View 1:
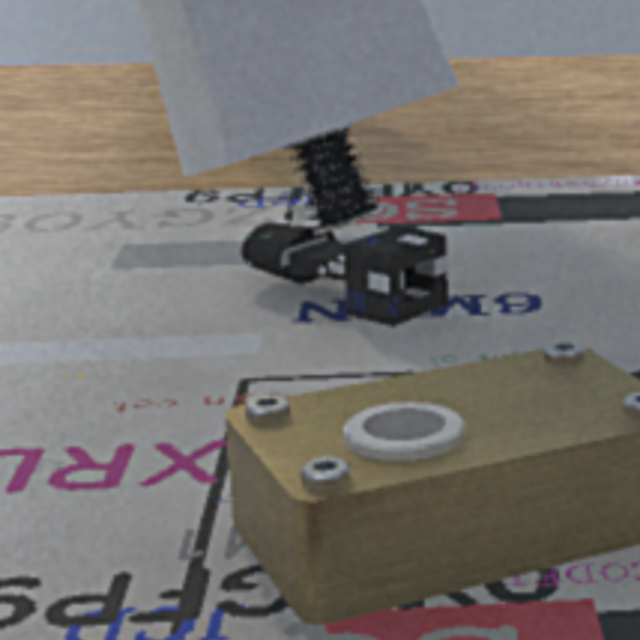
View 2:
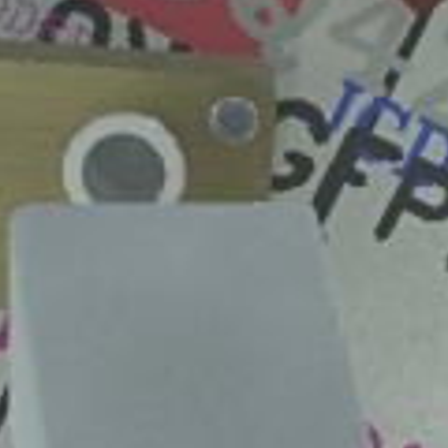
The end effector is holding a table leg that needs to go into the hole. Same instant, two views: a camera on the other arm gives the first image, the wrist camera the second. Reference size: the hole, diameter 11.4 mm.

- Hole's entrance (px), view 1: (404, 424)
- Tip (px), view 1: (349, 222)
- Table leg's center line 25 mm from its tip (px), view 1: (285, 41)
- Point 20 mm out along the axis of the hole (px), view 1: (398, 285)
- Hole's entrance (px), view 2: (123, 174)
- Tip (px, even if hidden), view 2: (144, 262)
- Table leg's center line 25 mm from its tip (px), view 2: (172, 404)
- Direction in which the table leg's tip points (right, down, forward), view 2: [-0.16, -0.42, 0.90]
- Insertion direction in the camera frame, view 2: [0.03, -0.15, 0.99]
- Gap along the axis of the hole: 28.8 mm
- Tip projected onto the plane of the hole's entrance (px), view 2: (164, 195)
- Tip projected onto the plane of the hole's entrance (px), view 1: (358, 425)

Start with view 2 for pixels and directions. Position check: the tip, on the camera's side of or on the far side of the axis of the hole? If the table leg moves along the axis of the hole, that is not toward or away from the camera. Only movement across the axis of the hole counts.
Far side

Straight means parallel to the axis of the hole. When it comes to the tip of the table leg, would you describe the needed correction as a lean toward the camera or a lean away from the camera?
Away

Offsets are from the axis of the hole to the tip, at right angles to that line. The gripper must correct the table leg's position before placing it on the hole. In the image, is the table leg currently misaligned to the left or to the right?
To the right

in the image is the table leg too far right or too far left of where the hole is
too far right

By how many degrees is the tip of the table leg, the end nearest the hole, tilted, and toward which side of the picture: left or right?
16° to the left

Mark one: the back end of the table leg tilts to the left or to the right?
right
